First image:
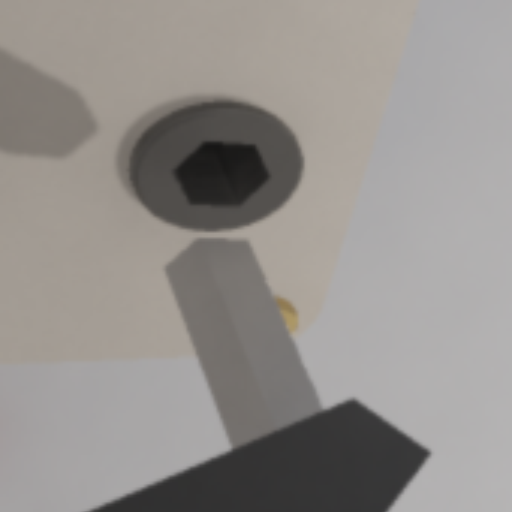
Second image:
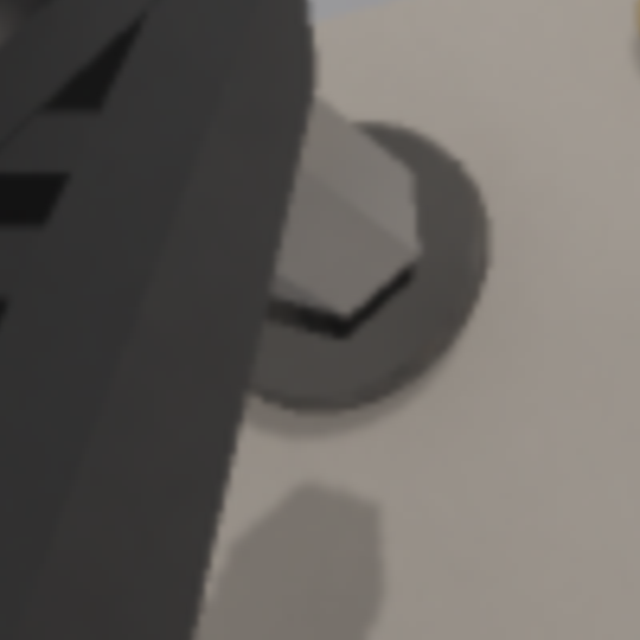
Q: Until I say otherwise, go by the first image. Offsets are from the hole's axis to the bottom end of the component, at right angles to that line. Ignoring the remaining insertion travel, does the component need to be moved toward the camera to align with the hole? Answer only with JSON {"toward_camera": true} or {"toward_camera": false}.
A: {"toward_camera": true}
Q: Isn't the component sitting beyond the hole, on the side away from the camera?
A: Yes
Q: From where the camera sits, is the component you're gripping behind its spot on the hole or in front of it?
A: Behind
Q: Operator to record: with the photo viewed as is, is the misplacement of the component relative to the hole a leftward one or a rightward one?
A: Leftward
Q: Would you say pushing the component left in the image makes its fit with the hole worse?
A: Yes
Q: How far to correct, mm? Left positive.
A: -4 mm
